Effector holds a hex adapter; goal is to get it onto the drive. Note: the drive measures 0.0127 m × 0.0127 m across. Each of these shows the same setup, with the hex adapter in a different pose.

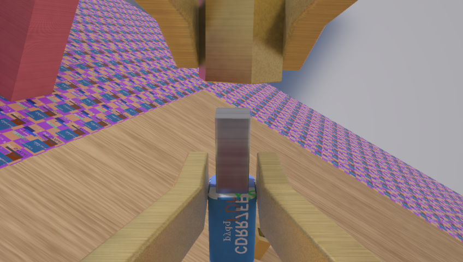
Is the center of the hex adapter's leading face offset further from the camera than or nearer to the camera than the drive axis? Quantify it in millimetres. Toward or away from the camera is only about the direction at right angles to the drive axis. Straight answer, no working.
Nearer, 3.9 mm

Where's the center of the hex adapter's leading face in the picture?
[238, 79]

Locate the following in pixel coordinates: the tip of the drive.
[232, 112]

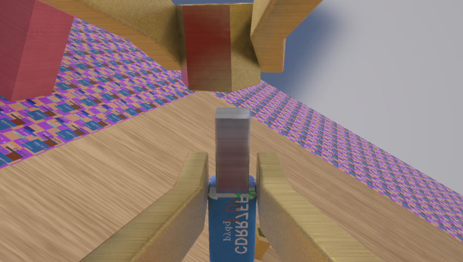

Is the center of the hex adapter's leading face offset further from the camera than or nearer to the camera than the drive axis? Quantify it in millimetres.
Further, 1.9 mm

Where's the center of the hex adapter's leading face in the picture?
[220, 82]

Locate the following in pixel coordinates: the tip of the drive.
[232, 112]

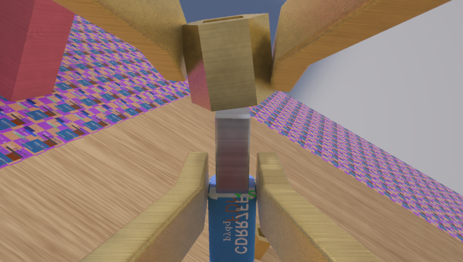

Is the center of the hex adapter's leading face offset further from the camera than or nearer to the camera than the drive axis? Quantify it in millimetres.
Nearer, 3.1 mm

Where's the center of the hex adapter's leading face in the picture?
[233, 97]

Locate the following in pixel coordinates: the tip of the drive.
[232, 112]

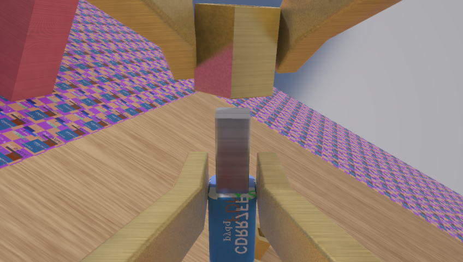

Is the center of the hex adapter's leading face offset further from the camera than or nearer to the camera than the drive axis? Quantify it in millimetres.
Nearer, 4.5 mm

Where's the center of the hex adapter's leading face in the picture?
[234, 87]

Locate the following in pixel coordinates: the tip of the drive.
[232, 112]

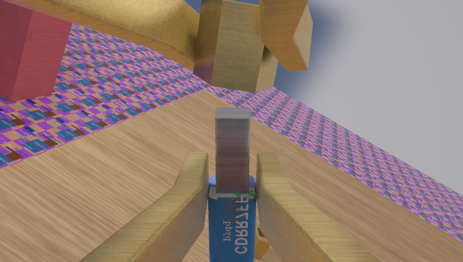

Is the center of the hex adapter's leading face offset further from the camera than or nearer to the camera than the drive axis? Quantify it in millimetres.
Further, 2.7 mm

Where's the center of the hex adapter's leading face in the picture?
[233, 80]

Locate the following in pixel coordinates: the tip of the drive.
[232, 112]
